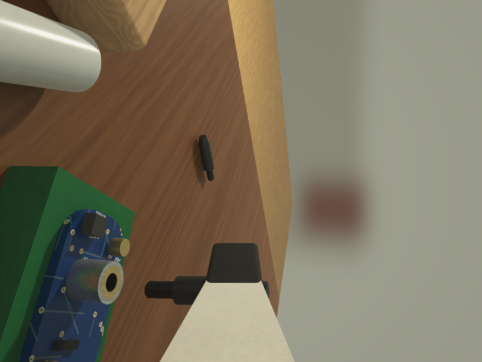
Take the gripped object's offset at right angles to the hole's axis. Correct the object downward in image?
No

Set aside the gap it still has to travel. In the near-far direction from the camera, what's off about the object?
It's too far from the camera.

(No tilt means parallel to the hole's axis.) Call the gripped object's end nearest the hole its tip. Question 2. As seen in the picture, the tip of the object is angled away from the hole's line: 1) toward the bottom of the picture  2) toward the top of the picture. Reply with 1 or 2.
1

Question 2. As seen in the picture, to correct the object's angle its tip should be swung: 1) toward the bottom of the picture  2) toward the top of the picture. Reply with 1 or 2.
2
